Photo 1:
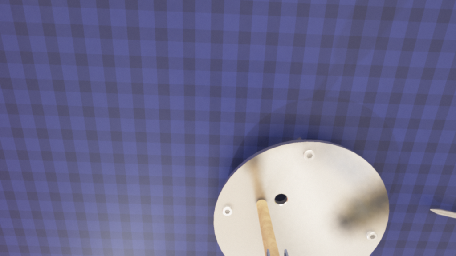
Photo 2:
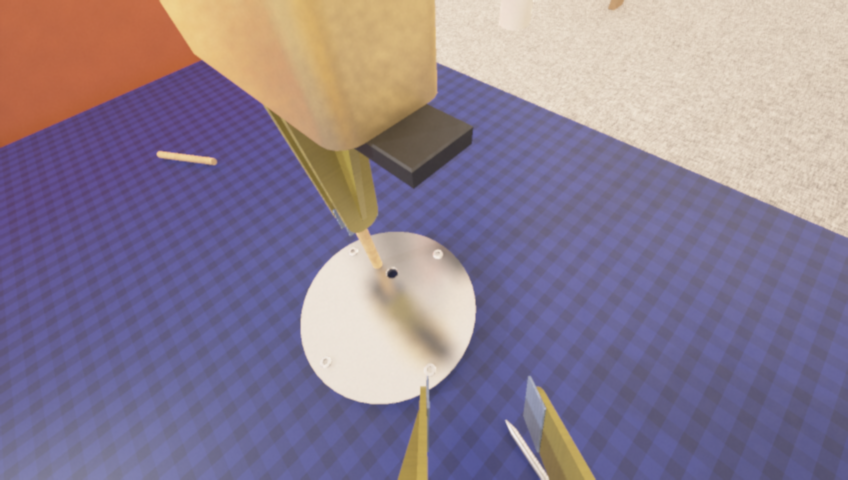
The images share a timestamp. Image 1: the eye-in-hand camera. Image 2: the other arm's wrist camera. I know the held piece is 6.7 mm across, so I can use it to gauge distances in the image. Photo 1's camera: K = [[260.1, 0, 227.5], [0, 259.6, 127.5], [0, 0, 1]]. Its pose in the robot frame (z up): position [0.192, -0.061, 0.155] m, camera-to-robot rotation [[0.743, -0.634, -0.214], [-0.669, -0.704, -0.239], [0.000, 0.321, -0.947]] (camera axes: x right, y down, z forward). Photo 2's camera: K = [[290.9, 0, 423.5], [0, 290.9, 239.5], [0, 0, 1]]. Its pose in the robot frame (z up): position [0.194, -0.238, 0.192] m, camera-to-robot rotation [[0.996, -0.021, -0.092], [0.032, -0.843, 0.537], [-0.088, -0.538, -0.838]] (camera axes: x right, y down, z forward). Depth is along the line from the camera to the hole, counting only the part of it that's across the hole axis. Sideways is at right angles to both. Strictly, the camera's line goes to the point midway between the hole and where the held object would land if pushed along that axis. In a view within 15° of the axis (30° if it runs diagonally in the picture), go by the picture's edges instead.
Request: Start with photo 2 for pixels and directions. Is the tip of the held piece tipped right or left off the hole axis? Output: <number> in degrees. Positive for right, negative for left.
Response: 0
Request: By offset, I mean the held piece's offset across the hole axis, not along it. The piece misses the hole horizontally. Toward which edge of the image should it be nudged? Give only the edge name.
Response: right
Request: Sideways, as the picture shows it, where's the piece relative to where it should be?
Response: Too far left
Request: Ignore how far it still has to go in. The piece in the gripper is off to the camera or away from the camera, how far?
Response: Away from the camera, 10 mm.
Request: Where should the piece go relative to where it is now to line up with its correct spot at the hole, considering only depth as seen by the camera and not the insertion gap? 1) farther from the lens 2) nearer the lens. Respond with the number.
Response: 2
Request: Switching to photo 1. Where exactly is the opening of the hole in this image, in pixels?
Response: (281, 199)
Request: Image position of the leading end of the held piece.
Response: (261, 204)
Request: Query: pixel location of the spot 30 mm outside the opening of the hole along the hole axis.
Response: (292, 234)
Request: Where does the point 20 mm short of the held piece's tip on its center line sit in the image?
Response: (266, 226)
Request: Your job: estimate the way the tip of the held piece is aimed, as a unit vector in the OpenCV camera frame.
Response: [0.00, -0.32, 0.95]
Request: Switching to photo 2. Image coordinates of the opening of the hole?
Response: (392, 273)
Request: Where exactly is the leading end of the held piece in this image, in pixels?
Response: (377, 264)
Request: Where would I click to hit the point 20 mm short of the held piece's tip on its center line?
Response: (370, 249)
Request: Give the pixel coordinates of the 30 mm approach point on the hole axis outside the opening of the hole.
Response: (383, 250)
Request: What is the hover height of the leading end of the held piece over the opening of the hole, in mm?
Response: 1
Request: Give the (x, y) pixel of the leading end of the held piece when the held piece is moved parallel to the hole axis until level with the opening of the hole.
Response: (377, 265)
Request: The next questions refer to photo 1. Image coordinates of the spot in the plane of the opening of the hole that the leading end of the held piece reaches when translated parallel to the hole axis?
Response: (261, 203)
